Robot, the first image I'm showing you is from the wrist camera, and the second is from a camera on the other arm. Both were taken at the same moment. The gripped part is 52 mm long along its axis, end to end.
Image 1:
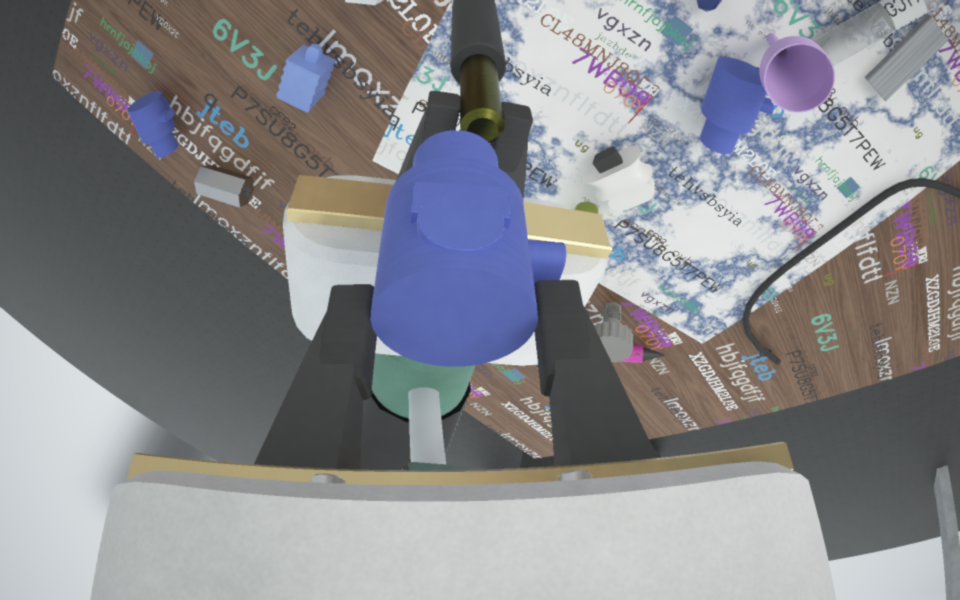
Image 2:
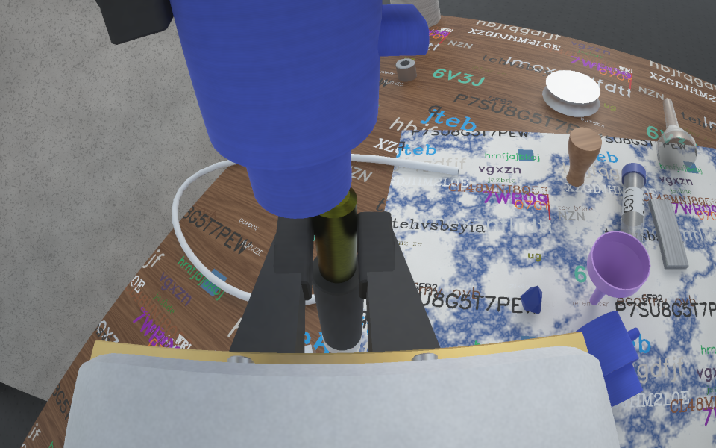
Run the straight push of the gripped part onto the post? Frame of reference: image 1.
Not yet. Move the gripped part 0.8 cm right and 0.4 cm towards the camera. Then push it straight on.
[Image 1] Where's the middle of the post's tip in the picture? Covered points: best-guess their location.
(482, 130)
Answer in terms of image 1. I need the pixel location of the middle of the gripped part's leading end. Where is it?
(455, 165)
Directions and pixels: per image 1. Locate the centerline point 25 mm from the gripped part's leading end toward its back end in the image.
(454, 228)
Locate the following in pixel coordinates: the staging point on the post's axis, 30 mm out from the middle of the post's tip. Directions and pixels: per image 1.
(487, 201)
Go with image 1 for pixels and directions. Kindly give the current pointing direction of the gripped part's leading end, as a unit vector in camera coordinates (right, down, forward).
[-0.03, -0.78, 0.62]
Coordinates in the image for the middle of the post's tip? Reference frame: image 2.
(333, 194)
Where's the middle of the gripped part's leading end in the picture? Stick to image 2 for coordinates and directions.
(301, 180)
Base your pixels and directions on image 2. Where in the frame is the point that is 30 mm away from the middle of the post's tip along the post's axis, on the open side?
(327, 97)
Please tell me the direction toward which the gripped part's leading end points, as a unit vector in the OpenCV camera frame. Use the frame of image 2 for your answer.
[0.00, 0.62, 0.79]
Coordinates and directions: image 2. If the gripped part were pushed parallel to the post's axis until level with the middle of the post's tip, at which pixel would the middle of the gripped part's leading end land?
(306, 210)
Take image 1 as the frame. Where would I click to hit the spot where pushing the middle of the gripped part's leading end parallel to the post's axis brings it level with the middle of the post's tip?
(455, 141)
